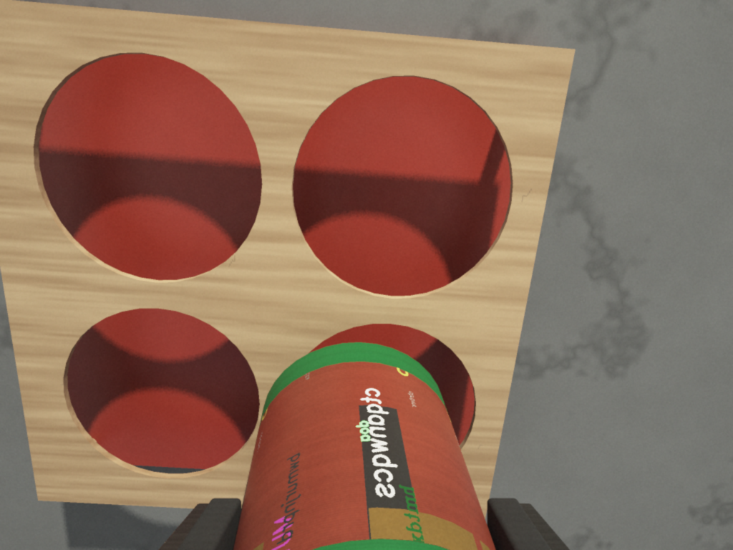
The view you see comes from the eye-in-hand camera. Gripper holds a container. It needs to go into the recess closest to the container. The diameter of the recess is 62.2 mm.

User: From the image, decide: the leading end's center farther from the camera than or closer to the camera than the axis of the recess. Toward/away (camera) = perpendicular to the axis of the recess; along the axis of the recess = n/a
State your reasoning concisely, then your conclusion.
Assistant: Leading end at (354, 417), recess at (380, 411)
Gap along the axis ≈ 4.3 mm
Pushed straight in, it lands at (354, 409)
Its miss has a component of 2.8 px closer to the camera
Scale that way ≈ 2.67 px/mm
Offset = 2.8 / 2.67 = 1.0 mm
So: closer
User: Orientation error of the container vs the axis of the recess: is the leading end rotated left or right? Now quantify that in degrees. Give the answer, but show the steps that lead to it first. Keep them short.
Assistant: Leading end at (354, 417)
30 mm back along its center line: (358, 493)
If it were straight, that would be at (353, 486)
The difference has a component of 5.6 px right
At about 3.9 px/mm, that's 5.6 / 3.9 = 1.4 mm
Its back end leans asin(1.4 / 30) = 3° that way, so its leading end points left
So: left, 3 degrees
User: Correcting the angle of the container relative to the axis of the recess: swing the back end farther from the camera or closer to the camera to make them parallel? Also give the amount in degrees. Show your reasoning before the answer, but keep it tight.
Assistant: If it were straight, the container would be seen about 34° from end-on
It's seen about 39° from end-on
Its back end leans 39 - 34 = 5° farther from the camera, so its leading end points closer to the camera
So: closer, 5 degrees
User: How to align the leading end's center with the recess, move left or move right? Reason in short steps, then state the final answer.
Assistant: Leading end at (354, 417), recess at (380, 411)
Gap along the axis ≈ 4.3 mm
Pushed straight in, it lands at (354, 409)
Its miss has a component of 26.4 px left
Scale that way ≈ 3.07 px/mm
Offset = 26.4 / 3.07 = 8.6 mm
So: right
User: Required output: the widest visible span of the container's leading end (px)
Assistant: 166 px
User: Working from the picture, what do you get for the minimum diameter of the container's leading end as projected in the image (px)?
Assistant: 135 px
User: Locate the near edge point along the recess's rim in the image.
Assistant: (378, 323)
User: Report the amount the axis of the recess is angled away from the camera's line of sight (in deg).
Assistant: 34 degrees
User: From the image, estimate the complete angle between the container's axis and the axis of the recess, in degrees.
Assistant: 6 degrees
